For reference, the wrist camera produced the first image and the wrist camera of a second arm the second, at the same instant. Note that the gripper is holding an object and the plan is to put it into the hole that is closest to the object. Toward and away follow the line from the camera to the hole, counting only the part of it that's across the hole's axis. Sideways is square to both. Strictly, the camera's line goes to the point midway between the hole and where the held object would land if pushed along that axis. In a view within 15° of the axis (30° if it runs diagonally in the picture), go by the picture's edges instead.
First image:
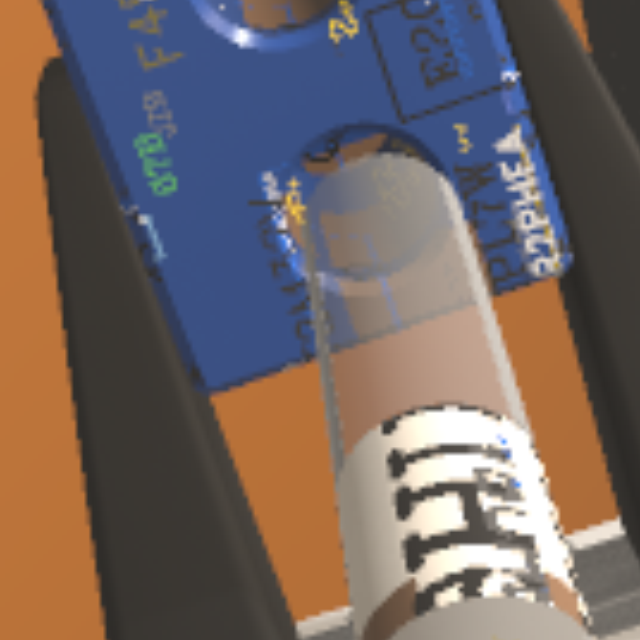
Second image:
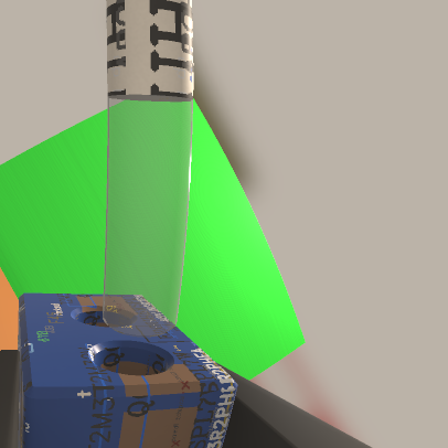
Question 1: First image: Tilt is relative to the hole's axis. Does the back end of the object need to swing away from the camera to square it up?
No
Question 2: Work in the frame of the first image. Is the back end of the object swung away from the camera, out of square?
Yes
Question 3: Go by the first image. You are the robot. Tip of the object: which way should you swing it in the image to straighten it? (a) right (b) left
b
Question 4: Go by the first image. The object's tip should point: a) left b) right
a
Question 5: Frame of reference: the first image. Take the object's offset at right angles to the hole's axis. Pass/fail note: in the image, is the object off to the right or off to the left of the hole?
Off to the right
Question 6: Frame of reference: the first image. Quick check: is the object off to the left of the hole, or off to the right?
It's off to the right.
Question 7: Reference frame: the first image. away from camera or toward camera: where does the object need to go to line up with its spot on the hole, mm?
away from camera, 1.0 mm
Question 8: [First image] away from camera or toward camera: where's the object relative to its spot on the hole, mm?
toward camera, 1.0 mm
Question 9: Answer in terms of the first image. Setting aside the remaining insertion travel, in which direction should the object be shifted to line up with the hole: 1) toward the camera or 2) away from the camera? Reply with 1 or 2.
2
